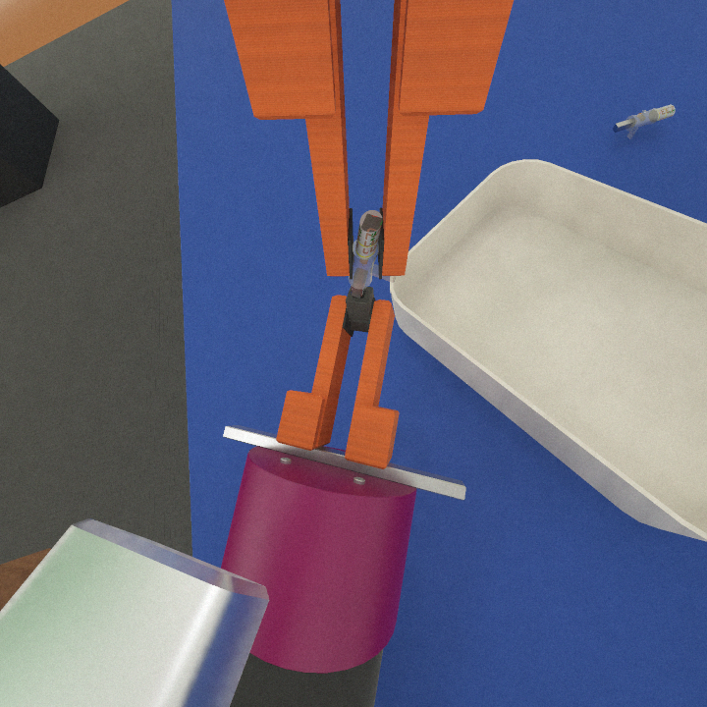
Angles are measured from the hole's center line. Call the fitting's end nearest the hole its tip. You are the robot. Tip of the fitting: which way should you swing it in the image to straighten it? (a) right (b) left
a
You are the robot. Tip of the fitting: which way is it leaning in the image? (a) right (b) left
b
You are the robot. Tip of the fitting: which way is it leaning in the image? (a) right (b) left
b
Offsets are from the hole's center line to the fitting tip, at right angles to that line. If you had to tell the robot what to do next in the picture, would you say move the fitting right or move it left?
I'd say move it right.
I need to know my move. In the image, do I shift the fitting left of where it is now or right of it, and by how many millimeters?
Right of it, 0.9 mm
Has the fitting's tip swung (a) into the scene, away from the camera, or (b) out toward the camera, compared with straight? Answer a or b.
a
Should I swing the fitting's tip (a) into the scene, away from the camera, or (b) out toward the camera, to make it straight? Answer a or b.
b
